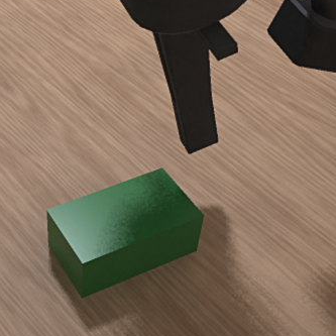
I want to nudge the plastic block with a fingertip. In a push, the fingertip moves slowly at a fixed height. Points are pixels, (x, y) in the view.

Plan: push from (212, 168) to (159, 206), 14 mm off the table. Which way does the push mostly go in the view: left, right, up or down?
left

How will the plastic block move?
It slides along with almost no turn.
